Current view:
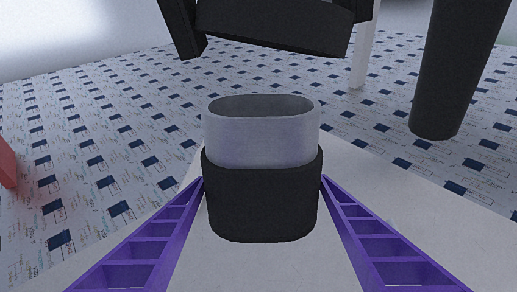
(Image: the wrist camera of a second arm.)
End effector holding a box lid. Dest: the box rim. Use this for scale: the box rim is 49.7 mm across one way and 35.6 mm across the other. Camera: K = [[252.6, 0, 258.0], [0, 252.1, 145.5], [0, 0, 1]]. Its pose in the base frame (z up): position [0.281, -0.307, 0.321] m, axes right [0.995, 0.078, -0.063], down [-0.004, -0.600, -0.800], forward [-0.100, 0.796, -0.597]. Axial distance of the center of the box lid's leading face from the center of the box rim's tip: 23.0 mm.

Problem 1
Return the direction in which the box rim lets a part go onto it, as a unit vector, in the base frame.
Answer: [-0.03, -0.18, -0.98]
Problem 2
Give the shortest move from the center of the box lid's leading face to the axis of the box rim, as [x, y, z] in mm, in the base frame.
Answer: [-3.9, 1.3, -0.1]
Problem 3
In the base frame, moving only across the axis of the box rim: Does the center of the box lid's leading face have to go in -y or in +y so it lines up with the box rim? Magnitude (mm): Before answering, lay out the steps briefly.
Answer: Move right ≈ -3.8 mm, along [1.00, 0.06, -0.04]
Move away from the camera ≈ 1.6 mm, along [-0.07, 0.98, -0.18]
y: -3.8 × 0.06 + 1.6 × 0.98 = 1.3 mm
Answer: +y, 1.3 mm
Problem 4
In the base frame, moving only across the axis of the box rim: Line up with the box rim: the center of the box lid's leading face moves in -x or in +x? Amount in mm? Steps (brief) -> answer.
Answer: Move right ≈ -3.8 mm, along [1.00, 0.06, -0.04]
Move away from the camera ≈ 1.6 mm, along [-0.07, 0.98, -0.18]
x: -3.8 × 1.0 + 1.6 × -0.07 = -3.9 mm
Answer: -x, 3.9 mm
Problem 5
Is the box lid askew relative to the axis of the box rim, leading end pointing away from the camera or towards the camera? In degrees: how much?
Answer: towards, 8°
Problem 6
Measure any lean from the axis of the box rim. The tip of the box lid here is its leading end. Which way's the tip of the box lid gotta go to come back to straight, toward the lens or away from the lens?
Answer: Away
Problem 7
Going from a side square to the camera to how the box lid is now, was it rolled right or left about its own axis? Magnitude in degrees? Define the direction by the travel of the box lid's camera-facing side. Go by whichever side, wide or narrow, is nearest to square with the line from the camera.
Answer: right, 4°
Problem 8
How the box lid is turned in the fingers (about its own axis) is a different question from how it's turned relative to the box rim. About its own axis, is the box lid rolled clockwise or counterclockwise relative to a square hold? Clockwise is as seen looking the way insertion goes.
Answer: counterclockwise
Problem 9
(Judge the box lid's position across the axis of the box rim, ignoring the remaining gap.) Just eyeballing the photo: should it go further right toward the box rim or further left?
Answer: It should go further left.
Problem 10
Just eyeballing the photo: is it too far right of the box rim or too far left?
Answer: It's too far right.
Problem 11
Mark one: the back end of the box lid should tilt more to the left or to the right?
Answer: left
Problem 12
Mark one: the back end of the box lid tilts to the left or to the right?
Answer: right
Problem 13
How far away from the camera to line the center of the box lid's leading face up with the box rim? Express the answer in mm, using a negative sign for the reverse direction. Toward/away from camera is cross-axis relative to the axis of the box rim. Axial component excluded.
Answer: 1.6
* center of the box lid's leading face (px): [269, 45]
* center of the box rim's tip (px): [260, 103]
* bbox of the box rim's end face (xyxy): [200, 92, 321, 119]
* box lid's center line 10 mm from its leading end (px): [275, 15]
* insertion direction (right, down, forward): [0.02, 0.89, 0.45]
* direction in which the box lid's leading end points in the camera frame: [-0.17, 0.93, 0.32]
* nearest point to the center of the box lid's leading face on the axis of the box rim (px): [259, 45]
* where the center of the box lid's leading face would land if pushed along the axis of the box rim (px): [269, 104]
